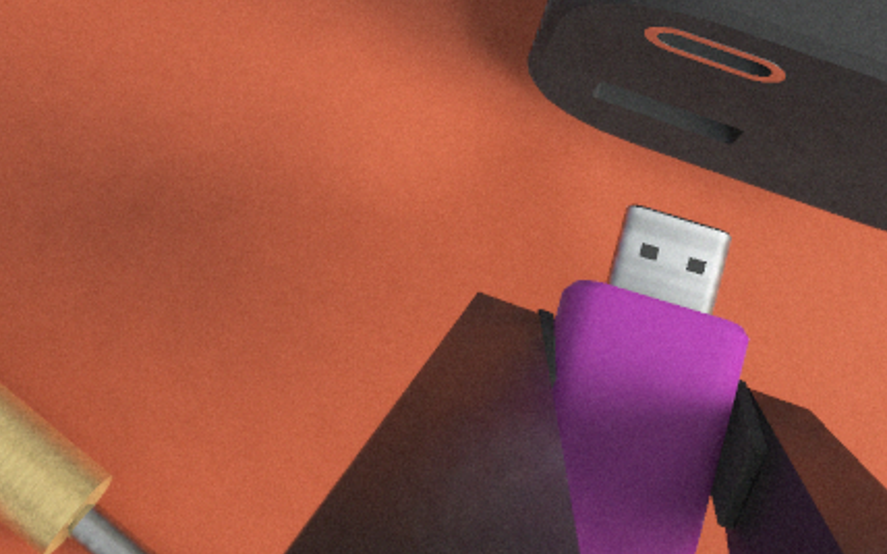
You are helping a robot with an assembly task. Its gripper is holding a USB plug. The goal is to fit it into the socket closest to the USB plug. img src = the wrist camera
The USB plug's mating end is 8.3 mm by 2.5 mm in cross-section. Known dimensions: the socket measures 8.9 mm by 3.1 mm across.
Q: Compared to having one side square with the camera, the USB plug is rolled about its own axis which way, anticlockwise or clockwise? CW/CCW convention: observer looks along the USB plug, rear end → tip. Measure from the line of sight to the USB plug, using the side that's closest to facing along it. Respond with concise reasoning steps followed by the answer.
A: Across its tip, its midline runs from [627, 204] to [731, 236]
Square to the camera, that would run from [626, 207] to [733, 233]
So it's rolled about 11° clockwise
Answer: clockwise

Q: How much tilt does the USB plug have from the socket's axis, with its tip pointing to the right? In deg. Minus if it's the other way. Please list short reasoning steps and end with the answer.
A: Tip at [679, 220]
20 mm back along its center line: [612, 477]
If it were straight, that would be at [596, 473]
The difference has a component of 16.3 px to the right
At about 13.83 px/mm, that's 16.3 / 13.83 = 1.2 mm
Its rear end leans asin(1.2 / 20) = 3° that way, so its tip points to the left
Answer: -3

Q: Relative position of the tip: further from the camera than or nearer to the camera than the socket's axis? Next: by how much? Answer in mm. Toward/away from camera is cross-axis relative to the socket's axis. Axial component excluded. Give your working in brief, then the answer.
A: Tip at [679, 220], socket at [714, 54]
Gap along the axis ≈ 12.0 mm
Pushed straight in, it lands at [727, 74]
Its miss has a component of 16.1 px further from the camera
Scale that way ≈ 4.33 px/mm
Offset = 16.1 / 4.33 = 3.7 mm
Answer: 3.7 mm further

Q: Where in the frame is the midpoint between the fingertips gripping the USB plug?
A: [627, 381]

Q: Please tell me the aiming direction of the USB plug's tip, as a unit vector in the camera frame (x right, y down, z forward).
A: [0.28, -0.94, 0.20]
